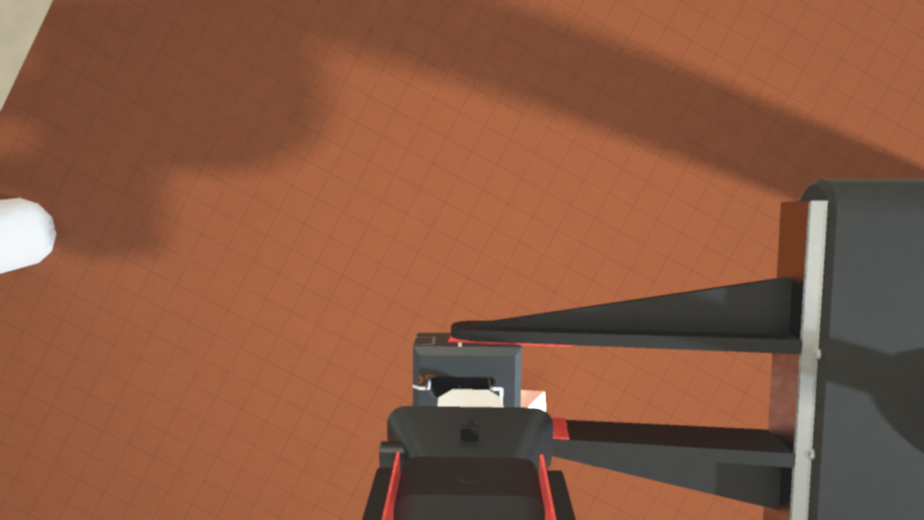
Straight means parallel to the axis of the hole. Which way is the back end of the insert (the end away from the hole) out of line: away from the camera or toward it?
Away from the camera
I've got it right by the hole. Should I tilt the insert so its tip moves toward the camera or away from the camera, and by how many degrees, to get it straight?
Tip away from the camera, 10°
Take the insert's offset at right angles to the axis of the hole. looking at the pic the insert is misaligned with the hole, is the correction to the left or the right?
to the left
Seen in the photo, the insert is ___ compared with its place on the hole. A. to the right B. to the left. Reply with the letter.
A
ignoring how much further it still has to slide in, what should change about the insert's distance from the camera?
make it closer
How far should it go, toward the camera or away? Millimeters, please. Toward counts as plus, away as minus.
+0.9 mm
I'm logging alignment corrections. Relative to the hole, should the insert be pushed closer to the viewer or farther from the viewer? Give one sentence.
It should be pushed closer to the viewer.
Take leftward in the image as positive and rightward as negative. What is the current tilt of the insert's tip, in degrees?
-2°
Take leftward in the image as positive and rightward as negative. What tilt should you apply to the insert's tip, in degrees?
2°
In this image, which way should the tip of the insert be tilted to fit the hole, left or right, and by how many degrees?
Left, 2 degrees
